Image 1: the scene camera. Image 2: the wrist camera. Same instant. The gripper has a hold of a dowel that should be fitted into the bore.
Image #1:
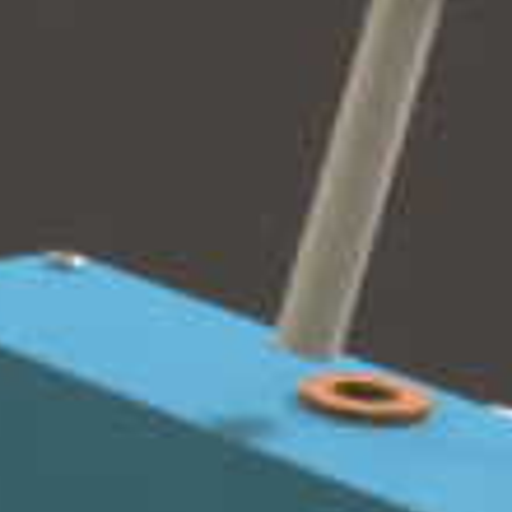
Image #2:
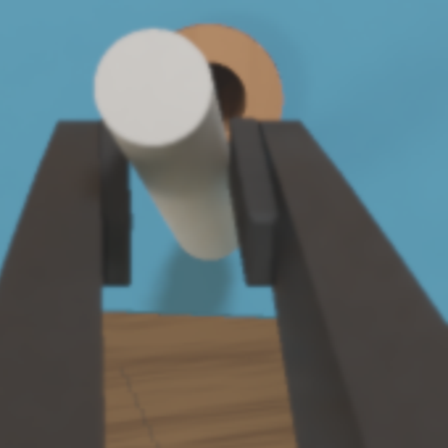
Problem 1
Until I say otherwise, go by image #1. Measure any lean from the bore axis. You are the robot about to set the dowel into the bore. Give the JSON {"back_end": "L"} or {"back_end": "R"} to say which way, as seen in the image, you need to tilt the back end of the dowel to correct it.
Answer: {"back_end": "L"}

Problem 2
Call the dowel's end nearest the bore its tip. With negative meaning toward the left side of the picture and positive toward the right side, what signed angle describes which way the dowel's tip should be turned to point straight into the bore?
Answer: +9°

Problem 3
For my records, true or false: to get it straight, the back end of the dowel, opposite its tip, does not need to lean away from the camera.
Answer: True

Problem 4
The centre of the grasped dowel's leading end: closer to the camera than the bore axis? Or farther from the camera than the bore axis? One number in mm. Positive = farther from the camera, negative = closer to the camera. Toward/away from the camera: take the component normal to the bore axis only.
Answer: -8

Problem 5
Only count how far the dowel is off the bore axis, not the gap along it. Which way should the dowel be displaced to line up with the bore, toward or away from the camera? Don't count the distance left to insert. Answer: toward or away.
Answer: away

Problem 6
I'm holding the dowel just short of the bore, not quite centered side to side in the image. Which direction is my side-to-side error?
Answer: Leftward.

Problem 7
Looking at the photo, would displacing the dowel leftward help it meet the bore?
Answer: No

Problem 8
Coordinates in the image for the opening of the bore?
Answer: (365, 392)

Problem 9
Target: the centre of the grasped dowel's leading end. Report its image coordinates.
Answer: (303, 356)

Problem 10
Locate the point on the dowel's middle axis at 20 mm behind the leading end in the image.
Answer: (356, 175)

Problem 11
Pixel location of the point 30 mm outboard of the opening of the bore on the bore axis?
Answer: (398, 121)

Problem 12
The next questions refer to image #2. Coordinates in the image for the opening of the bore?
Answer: (208, 99)

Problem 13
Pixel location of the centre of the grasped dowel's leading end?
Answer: (209, 223)

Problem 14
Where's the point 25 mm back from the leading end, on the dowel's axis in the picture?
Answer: (195, 188)

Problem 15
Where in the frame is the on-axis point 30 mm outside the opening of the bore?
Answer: (215, 159)

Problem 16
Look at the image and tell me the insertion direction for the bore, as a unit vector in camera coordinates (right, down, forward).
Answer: [0.04, -0.12, 0.99]

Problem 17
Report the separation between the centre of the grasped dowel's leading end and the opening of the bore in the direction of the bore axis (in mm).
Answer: 5

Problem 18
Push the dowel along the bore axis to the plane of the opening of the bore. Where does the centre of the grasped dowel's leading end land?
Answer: (208, 210)

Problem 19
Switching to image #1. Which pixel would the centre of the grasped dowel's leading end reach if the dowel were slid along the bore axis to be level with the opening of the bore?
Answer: (297, 405)
